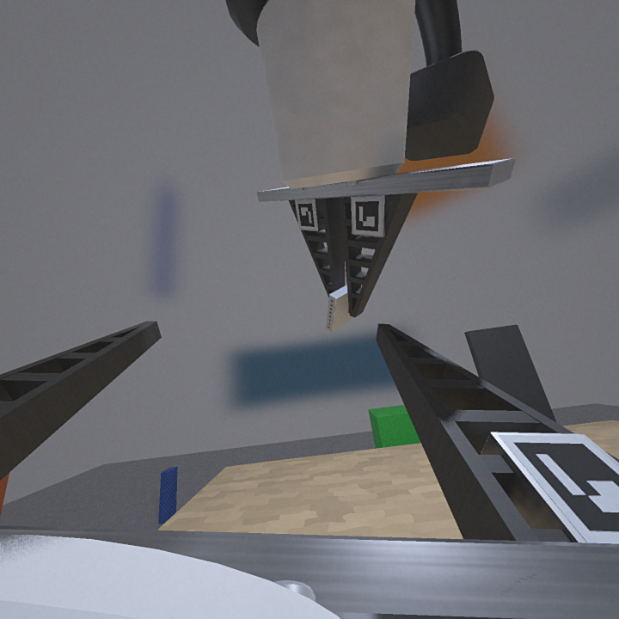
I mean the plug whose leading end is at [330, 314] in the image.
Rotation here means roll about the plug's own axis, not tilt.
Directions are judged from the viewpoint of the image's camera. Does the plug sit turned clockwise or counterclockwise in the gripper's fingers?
clockwise
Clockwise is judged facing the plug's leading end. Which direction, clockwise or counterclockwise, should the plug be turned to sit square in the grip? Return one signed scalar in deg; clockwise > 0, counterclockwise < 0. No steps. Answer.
-13
